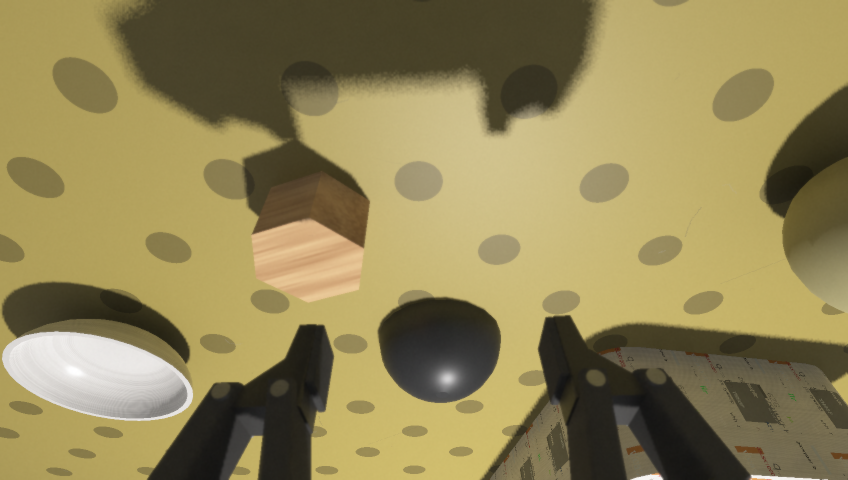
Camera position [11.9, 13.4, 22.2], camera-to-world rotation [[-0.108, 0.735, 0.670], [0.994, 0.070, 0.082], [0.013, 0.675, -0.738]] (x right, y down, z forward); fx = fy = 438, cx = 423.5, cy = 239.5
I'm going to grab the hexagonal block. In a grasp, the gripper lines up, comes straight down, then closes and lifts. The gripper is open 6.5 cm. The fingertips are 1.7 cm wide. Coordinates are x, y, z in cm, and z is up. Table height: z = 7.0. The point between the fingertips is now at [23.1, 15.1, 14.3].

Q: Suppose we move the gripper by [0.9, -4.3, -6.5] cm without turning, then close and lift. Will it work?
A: Yes.
